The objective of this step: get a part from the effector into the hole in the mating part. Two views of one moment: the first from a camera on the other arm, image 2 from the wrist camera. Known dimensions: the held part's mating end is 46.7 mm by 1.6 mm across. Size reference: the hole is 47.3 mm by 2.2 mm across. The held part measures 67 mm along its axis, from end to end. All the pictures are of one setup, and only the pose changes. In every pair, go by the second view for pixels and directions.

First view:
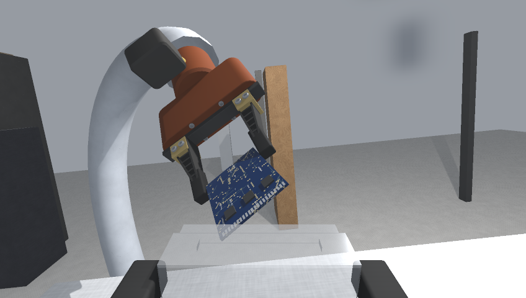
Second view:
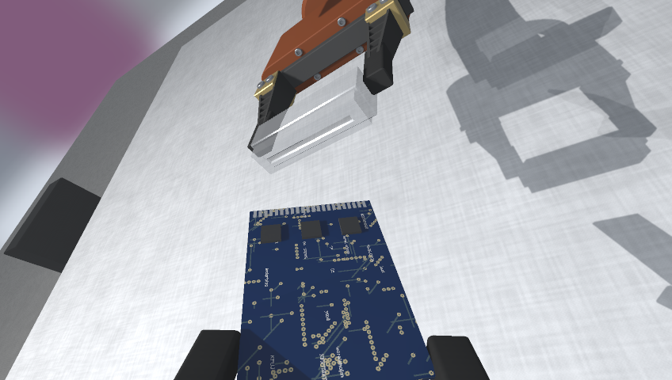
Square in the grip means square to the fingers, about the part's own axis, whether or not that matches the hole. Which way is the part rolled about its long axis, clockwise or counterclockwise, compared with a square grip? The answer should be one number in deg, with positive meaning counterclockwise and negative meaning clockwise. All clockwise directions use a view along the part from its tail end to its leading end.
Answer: 0

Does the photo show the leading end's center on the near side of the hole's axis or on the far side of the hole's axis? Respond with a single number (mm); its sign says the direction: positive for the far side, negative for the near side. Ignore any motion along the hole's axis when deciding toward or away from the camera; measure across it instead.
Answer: 3.8
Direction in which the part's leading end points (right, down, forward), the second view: [-0.15, -0.58, 0.80]

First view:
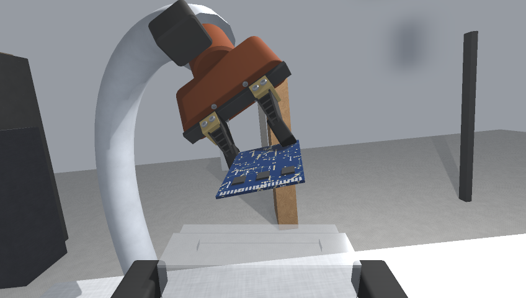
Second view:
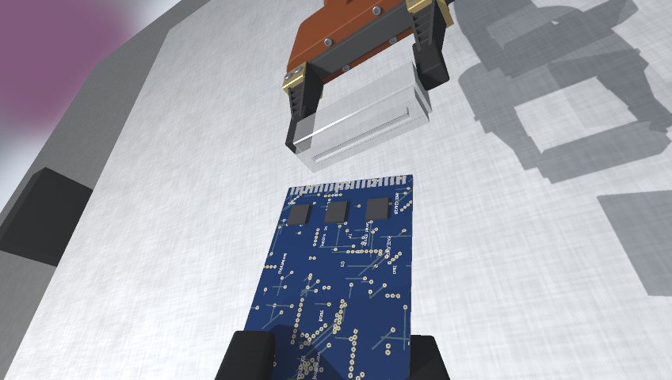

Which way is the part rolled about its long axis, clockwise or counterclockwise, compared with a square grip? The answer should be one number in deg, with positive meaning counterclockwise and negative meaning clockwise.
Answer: 20

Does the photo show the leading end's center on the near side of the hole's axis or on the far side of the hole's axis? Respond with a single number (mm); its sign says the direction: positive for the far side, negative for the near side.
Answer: -5.8
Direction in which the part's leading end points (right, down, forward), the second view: [0.17, -0.76, 0.62]

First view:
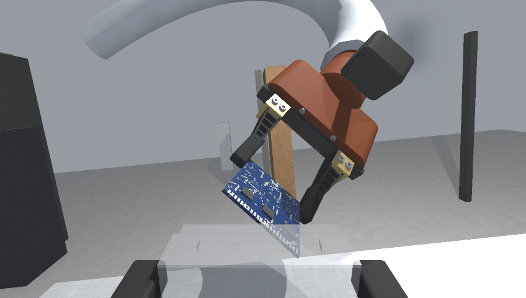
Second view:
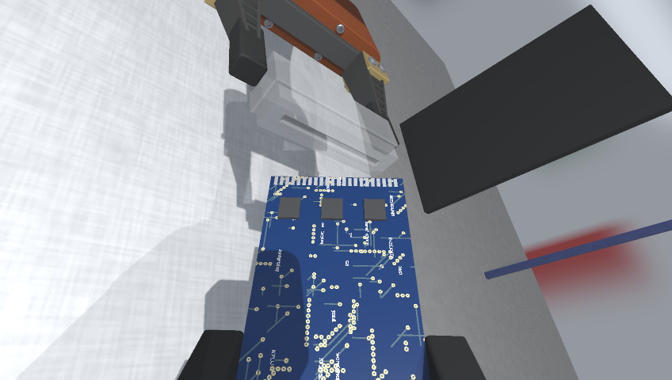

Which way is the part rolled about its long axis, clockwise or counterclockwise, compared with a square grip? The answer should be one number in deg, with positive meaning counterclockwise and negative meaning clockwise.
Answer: 0

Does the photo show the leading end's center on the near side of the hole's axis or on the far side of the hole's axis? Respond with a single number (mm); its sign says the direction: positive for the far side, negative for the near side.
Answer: 1.5
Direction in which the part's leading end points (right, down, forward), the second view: [0.02, -0.79, 0.61]
